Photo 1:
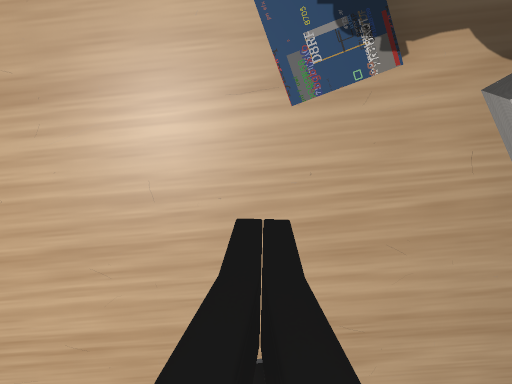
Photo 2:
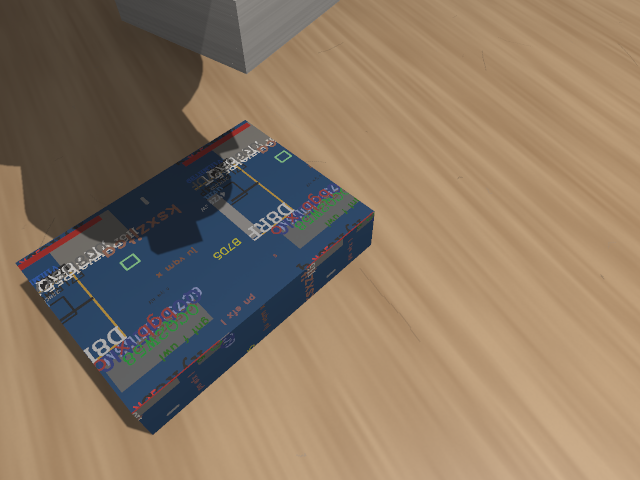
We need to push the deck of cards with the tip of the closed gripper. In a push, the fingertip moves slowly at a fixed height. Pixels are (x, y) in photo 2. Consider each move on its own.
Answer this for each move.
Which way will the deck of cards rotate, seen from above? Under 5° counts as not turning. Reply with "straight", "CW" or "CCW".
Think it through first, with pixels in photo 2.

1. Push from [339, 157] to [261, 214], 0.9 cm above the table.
Center of mass: [206, 253]
The line of the push goes through the center of mass.
That leaves almost no lever to turn it.
Answer: straight

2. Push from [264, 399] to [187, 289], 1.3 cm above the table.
Center of mass: [206, 253]
Looking along the push, its line passes 1.2 cm left of the center of mass.
Pushing on the left turns it clockwise.
Answer: CW

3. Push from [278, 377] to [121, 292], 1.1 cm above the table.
Center of mass: [206, 253]
Looking along the push, its line passes 2.6 cm left of the center of mass.
Pushing on the left turns it clockwise.
Answer: CW

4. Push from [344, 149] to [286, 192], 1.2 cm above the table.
Center of mass: [206, 253]
Looking along the push, its line passes 0.1 cm left of the center of mass.
That leaves almost no lever to turn it.
Answer: straight

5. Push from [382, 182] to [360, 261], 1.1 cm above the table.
Center of mass: [206, 253]
Looking along the push, its line passes 5.2 cm left of the center of mass.
Pushing on the left turns it clockwise.
Answer: CW

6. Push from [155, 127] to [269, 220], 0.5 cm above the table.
Center of mass: [206, 253]
Looking along the push, its line passes 2.7 cm left of the center of mass.
Pushing on the left turns it clockwise.
Answer: CW
